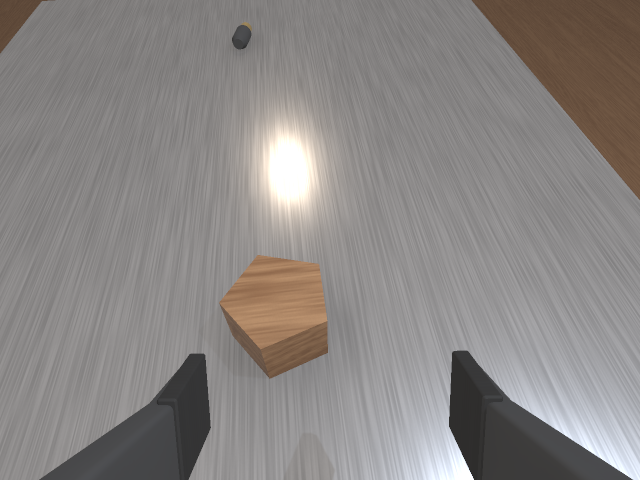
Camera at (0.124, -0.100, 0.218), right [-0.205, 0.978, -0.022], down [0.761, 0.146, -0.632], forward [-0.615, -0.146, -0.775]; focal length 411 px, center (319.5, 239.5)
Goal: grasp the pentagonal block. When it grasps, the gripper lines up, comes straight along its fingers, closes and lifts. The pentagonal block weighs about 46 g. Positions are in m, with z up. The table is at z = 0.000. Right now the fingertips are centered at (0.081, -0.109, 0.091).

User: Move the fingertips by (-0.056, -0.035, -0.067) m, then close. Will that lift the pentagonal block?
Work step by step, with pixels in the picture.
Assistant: Open fingertips: (214, 318) and (354, 316)
Their height above the table: 0.024 m
Way in: clear.
The fingers overlap it by 0.027 m from their tips.
Width at the pads: 0.054 m
Once gripped, the pads press on it head-on.
Weight: about 46 g
Center of mass: (280, 314)
The pads can hold that.
Answer: Yes
